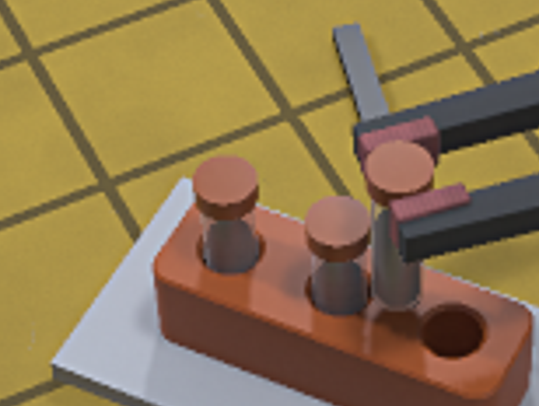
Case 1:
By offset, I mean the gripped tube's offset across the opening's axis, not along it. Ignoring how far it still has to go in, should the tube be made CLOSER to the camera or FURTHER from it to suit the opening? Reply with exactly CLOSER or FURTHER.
CLOSER
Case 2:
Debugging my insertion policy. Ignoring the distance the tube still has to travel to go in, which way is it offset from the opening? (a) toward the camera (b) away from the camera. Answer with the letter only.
b
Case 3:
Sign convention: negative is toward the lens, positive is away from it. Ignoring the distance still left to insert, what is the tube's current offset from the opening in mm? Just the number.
8.4
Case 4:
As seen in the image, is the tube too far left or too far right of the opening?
Too far left
